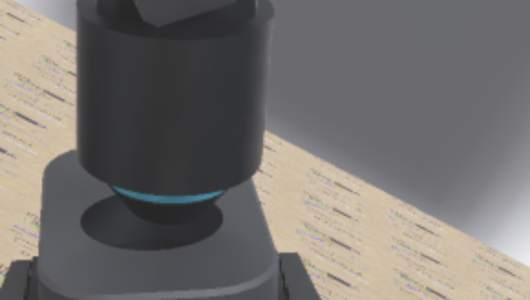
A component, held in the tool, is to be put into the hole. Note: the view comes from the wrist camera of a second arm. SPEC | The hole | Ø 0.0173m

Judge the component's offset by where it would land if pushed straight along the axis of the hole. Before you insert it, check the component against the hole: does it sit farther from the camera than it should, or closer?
Closer
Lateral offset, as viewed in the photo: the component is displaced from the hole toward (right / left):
Right
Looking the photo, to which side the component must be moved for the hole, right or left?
Left
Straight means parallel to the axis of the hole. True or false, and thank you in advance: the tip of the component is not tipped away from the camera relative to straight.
False
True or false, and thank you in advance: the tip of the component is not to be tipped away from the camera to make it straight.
True
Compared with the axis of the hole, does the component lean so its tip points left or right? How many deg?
3.3° left
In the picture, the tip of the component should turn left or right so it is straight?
right
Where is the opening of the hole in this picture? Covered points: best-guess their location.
(151, 218)
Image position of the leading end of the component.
(167, 206)
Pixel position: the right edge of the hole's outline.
(223, 216)
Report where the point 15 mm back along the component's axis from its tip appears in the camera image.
(171, 88)
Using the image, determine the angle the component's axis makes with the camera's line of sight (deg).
61.7
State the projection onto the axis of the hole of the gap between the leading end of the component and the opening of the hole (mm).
2.7
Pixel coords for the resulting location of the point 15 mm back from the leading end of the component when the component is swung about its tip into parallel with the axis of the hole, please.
(163, 85)
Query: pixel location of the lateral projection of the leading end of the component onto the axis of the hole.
(151, 198)
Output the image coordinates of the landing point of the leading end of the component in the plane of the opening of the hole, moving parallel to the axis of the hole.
(167, 227)
